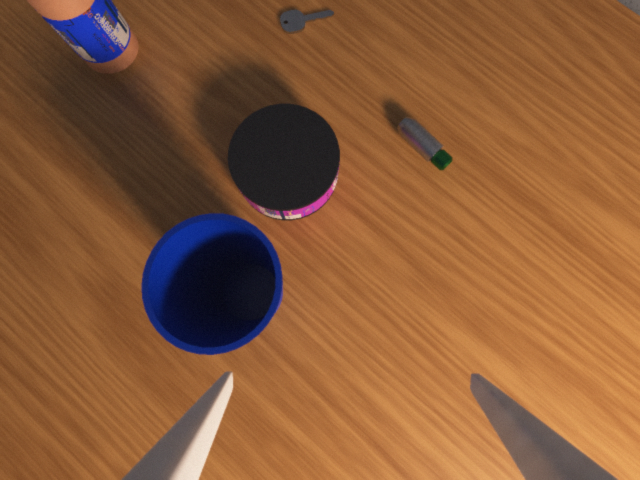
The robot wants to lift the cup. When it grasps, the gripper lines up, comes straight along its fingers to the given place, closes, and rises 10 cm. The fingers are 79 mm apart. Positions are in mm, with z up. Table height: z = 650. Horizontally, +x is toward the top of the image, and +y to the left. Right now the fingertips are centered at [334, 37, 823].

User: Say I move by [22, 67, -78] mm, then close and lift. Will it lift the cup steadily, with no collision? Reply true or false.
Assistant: true
